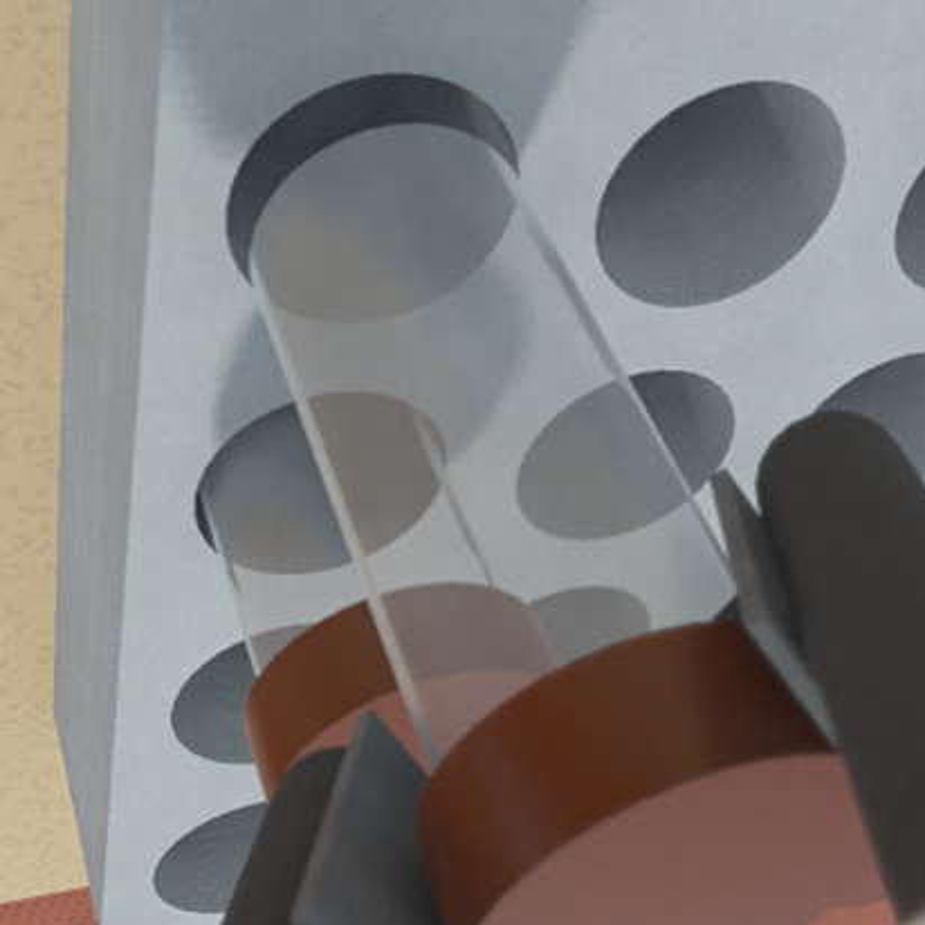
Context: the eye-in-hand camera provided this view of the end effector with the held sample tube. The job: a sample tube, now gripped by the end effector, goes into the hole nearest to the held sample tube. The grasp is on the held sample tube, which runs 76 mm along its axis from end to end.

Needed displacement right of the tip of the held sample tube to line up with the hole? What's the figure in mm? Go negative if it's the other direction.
0.3

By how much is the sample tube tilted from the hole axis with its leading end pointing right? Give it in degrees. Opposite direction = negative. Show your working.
Leading end at [388, 239]
50 mm back along its center line: [562, 619]
If it were straight, that would be at [565, 617]
The difference has a component of 4.2 px left
At about 12.27 px/mm, that's 4.2 / 12.27 = 0.3 mm
Its tail end leans asin(0.3 / 50) = 0° that way
=> 0

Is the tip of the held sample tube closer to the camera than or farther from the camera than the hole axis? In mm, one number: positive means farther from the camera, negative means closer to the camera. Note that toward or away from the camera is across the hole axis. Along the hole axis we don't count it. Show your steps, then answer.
Leading end at [388, 239], hole at [376, 206]
Gap along the axis ≈ 6.6 mm
Pushed straight in, it lands at [370, 200]
Its miss has a component of 8.1 px closer to the camera
Scale that way ≈ 7.68 px/mm
Offset = 8.1 / 7.68 = 1.1 mm
=> -1.1
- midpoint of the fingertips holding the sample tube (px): [592, 667]
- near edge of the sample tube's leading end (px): [344, 145]
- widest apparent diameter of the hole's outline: 303 px
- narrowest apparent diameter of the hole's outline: 237 px
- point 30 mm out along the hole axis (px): [469, 403]
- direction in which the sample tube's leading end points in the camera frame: [-0.36, -0.73, 0.58]
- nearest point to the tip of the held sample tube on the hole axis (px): [395, 245]
